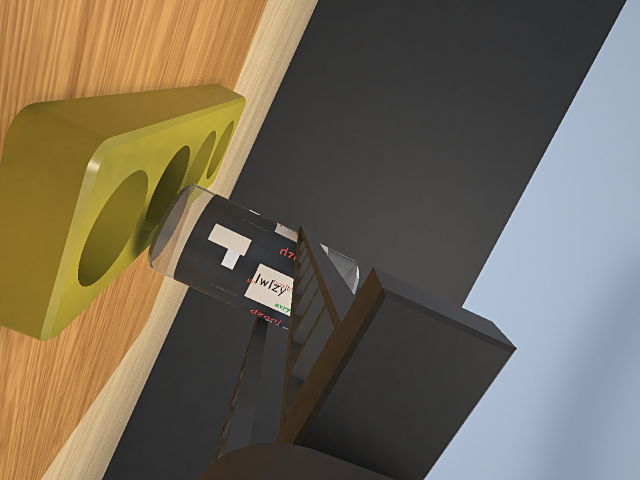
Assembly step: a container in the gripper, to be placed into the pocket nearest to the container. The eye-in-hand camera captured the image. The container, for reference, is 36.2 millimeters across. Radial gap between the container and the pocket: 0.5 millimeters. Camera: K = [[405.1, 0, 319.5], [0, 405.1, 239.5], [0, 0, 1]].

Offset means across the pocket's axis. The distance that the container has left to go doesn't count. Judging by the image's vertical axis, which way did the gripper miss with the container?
Down
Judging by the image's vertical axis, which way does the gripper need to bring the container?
Up
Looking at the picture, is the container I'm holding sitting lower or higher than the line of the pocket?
lower
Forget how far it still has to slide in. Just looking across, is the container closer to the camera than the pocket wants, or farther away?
closer
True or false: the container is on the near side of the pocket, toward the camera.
True
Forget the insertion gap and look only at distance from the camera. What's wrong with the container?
Too close to the camera.
